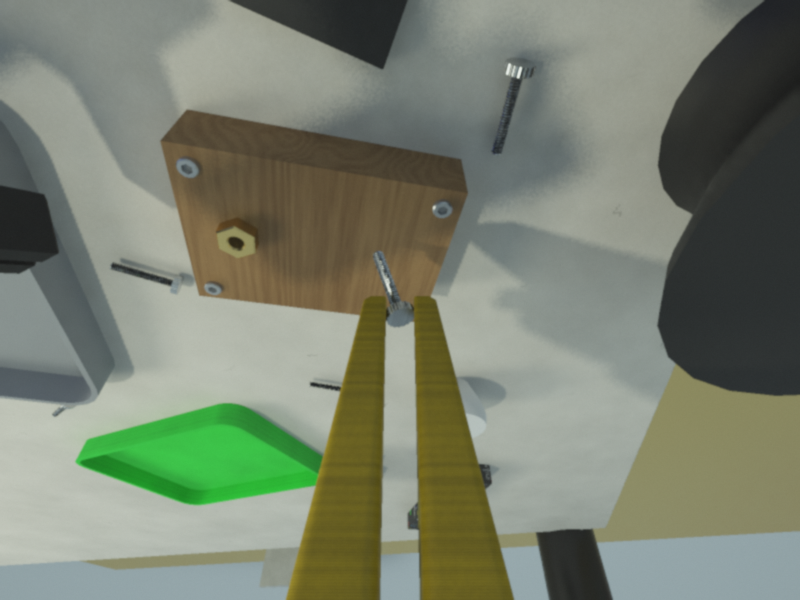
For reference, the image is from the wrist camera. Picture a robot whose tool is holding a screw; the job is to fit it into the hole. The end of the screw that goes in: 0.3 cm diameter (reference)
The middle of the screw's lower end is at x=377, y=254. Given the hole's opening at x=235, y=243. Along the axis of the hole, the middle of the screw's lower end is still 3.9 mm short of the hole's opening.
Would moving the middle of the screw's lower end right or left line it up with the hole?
Left

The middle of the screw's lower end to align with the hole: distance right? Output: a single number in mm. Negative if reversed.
-37.4

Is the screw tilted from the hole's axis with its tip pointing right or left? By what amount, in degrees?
Left, 16 degrees

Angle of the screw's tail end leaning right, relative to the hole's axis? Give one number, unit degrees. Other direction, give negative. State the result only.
+16

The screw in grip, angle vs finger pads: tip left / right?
Left
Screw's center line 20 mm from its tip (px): x=398, y=309
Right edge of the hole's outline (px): x=243, y=245
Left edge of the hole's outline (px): x=227, y=241
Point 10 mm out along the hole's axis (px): x=225, y=268
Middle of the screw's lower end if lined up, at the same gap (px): x=231, y=252
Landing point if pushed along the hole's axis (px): x=378, y=245
